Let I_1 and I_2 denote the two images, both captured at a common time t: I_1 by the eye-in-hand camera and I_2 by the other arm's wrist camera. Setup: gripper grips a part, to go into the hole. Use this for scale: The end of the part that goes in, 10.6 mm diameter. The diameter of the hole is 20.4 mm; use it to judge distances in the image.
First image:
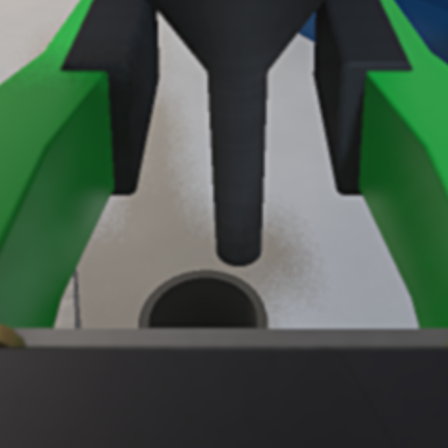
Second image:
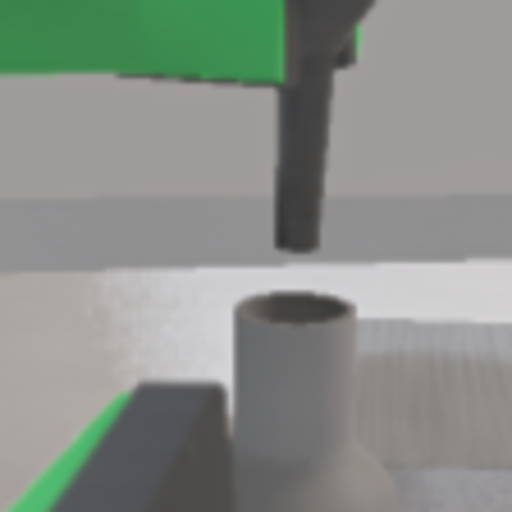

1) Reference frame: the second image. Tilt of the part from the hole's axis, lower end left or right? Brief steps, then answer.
Lower end at (296, 247)
30 mm back along its center line: (305, 87)
If it were straight, that would be at (300, 87)
The difference has a component of 5.2 px right
At about 5.52 px/mm, that's 5.2 / 5.52 = 0.9 mm
Its tail end leans asin(0.9 / 30) = 2° that way, so its lower end points left
=> left
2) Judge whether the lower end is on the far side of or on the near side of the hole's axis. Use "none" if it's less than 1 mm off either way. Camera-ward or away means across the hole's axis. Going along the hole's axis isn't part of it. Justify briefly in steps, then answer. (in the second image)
The second image: lower end at (296, 247), hole at (296, 308)
The first image: lower end at (238, 249), hole at (203, 320)
Let g be the gap along the axis, d the offset away from the second image's camera, and s the offset to the right in the second image
s ≈ -0.3 mm
In the second image it looks 11.4 mm out along the axis: 0.95 g + 0.3 d = 11.4
In the first image it looks 6.8 mm across the axis (right is positive): -0.97 d - 0.25 s = 6.8
Solving: g = 14.2 mm, d = -6.9 mm
=> near side
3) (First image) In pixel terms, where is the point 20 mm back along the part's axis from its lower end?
(238, 153)
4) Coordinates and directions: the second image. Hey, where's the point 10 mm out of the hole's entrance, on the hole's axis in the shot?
(297, 258)
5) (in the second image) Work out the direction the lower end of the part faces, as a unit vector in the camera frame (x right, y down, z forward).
[-0.10, 0.96, 0.25]
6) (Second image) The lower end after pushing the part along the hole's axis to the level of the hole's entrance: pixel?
(294, 318)
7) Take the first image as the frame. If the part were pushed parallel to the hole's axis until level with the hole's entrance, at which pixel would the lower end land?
(238, 311)
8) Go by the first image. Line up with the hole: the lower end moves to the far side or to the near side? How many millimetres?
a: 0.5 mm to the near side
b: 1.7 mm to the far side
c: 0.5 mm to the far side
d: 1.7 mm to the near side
d
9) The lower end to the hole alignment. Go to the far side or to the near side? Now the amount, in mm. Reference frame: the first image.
1.7 mm to the near side
